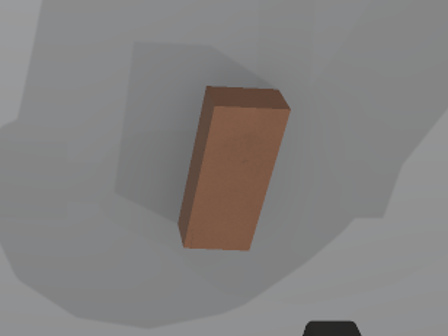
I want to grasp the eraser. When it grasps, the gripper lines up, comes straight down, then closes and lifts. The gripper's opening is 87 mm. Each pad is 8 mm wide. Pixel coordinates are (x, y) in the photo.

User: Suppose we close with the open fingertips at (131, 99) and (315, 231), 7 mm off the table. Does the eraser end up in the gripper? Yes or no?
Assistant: Yes
